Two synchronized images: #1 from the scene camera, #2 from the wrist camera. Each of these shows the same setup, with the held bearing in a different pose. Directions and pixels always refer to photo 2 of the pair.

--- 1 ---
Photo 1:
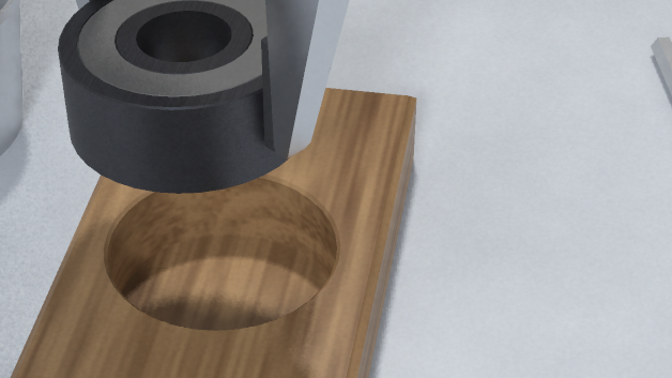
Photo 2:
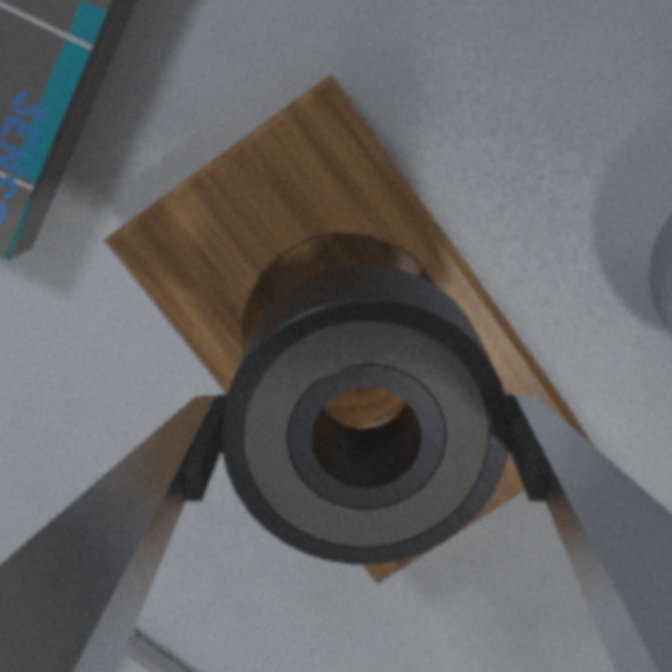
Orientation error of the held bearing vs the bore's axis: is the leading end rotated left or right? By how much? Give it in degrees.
left, 2 deg
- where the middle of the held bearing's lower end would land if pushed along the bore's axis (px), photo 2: (363, 324)
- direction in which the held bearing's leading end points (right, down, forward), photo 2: [-0.03, -0.19, 0.98]

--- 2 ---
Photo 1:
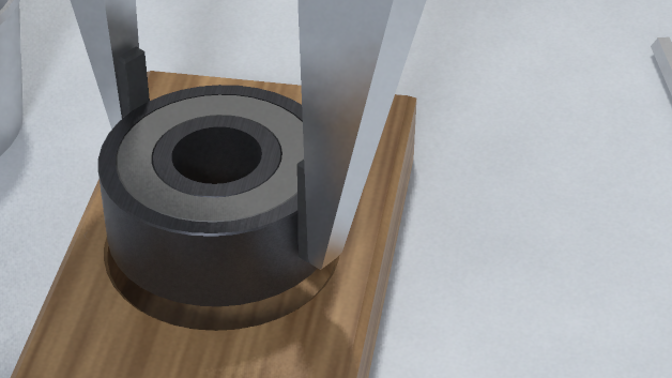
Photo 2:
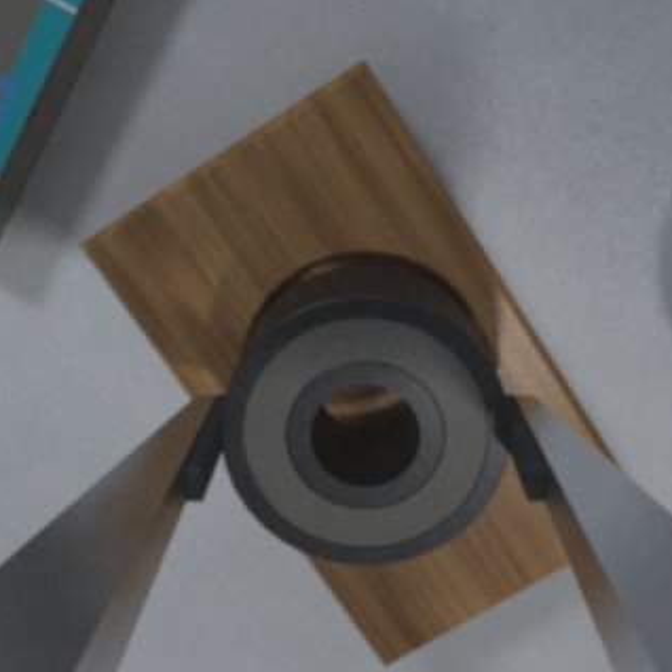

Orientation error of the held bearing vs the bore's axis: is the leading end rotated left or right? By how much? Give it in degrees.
0 deg
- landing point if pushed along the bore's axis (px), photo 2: (365, 373)
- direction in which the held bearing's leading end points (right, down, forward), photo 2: [0.00, -0.16, 0.99]

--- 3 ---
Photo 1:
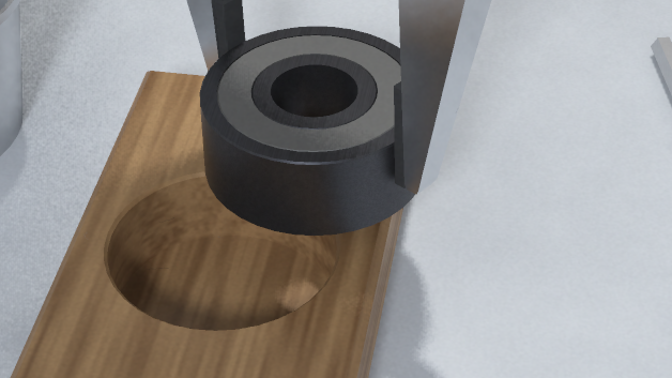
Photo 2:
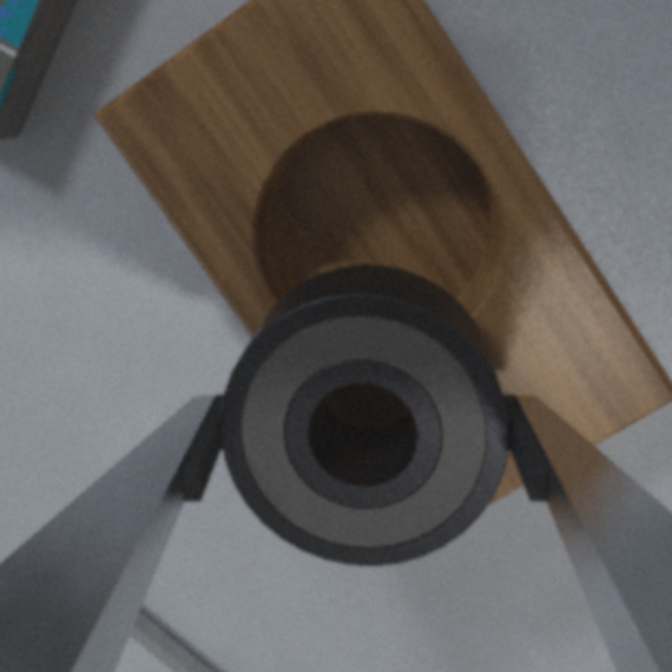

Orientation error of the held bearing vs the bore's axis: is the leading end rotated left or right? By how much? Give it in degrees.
0 deg
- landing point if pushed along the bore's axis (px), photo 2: (371, 369)
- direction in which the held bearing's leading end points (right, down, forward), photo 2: [0.06, -0.15, 0.99]
